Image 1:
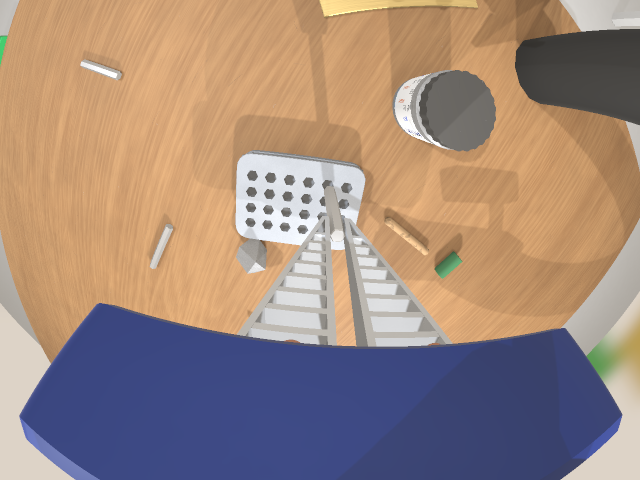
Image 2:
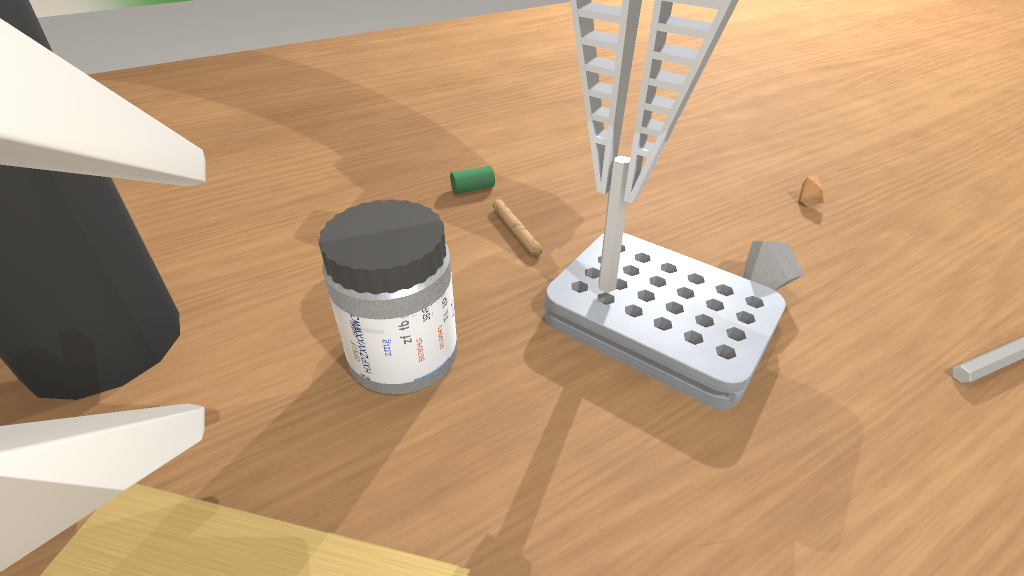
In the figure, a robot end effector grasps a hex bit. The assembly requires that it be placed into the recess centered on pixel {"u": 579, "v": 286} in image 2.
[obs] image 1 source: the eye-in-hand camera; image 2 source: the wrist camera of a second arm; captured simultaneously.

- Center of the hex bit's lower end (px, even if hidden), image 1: (329, 190)
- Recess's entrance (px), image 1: (346, 188)
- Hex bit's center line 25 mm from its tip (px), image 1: (331, 203)
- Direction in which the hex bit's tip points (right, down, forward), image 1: [-0.05, -0.49, 0.87]
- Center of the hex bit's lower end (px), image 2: (606, 287)
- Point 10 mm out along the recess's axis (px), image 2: (581, 271)
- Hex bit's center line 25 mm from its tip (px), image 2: (611, 245)
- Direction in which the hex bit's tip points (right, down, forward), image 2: [0.00, 0.81, 0.59]
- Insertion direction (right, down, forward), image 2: [-0.01, 0.76, 0.65]
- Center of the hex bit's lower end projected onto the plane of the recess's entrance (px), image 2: (605, 293)
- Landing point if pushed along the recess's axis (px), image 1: (329, 189)
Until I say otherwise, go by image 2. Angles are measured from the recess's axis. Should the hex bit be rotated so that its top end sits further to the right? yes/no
yes
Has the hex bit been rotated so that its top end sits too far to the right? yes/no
no
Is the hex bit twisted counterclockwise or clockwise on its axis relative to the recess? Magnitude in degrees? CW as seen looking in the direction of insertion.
2° counterclockwise
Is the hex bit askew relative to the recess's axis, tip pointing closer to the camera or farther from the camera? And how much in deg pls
4° closer
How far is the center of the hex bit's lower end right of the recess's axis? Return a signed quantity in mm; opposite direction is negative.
13.7
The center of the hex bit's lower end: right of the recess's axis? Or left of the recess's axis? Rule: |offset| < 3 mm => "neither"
Right
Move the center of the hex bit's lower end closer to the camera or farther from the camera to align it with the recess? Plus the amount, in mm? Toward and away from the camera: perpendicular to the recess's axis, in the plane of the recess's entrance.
2.9 mm farther
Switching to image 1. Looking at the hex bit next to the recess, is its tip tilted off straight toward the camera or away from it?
Its tip is tilted off toward the camera.
